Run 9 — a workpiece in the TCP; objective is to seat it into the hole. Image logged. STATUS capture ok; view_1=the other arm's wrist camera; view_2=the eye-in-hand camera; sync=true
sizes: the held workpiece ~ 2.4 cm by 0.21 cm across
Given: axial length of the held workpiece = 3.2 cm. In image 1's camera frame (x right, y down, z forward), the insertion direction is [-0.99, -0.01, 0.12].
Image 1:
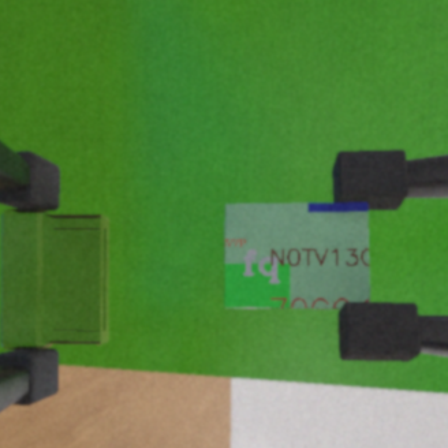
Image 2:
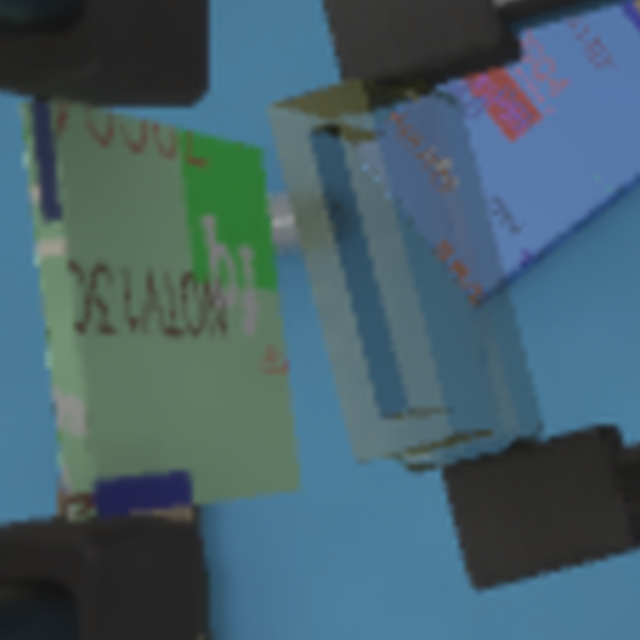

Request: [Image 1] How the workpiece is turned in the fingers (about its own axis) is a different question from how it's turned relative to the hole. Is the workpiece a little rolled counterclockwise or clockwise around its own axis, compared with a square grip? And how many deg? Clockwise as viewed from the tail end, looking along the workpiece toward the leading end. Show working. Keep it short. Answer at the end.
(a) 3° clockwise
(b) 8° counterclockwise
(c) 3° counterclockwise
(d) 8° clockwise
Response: Across its leading end, its midline runs from [224, 307] to [225, 205]
Square in the fingers, that would run from [224, 306] to [225, 207]
So it's rolled about 8° counterclockwise
So: b
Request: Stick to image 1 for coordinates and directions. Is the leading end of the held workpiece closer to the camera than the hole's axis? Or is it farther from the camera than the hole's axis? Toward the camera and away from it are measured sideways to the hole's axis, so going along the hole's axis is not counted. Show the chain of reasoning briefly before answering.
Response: Image 1: leading end at [224, 255], hole at [104, 279]
Image 2: leading end at [268, 320], hole at [358, 269]
Let g be the gap along the axis, d the offset away from image 1's camera, and s the offset downward in image 1
s ≈ -5.6 mm
In image 1 it looks 27.4 mm out along the axis: 0.97 g + 0.24 d = 27.4
In image 2 it looks 5.7 mm out along the axis: 0.33 g + 0.86 d + 0.39 s = 5.7
Solving: g = 28.7 mm, d = -1.8 mm
So: closer
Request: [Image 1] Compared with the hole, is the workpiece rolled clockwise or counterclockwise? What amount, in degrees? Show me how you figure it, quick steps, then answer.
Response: Across its leading end, its midline runs from [224, 307] to [225, 205]
Matched to the hole, that would run from [224, 308] to [225, 203]
So it's rolled about 8° clockwise
So: 8° clockwise
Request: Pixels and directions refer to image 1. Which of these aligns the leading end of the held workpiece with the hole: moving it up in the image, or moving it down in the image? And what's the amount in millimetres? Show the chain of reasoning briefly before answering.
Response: Leading end at [224, 255], hole at [104, 279]
Gap along the axis ≈ 28.7 mm
Pushed straight in, it lands at [102, 256]
Its miss has a component of 23.6 px up in the image
Scale that way ≈ 4.21 px/mm
Offset = 23.6 / 4.21 = 5.6 mm
So: 5.6 mm down
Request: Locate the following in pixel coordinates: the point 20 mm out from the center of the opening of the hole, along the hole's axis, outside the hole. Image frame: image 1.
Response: [187, 279]
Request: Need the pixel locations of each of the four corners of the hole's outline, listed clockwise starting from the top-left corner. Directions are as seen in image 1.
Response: [103, 227], [106, 229], [105, 330], [103, 331]
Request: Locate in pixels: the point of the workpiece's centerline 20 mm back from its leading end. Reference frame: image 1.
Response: [313, 255]
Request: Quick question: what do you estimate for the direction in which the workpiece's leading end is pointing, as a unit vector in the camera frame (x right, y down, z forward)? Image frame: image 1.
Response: [-0.99, -0.01, 0.12]
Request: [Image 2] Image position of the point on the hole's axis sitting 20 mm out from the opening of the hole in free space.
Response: [267, 258]
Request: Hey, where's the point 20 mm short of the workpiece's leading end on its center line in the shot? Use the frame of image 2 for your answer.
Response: [148, 314]
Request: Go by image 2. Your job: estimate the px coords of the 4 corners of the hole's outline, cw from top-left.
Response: [307, 129], [336, 120], [409, 410], [380, 419]
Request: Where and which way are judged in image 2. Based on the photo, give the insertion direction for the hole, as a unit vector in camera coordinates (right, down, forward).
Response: [0.19, 0.01, 0.98]
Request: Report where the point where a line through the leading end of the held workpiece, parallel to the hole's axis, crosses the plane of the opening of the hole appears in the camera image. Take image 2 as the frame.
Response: [400, 327]
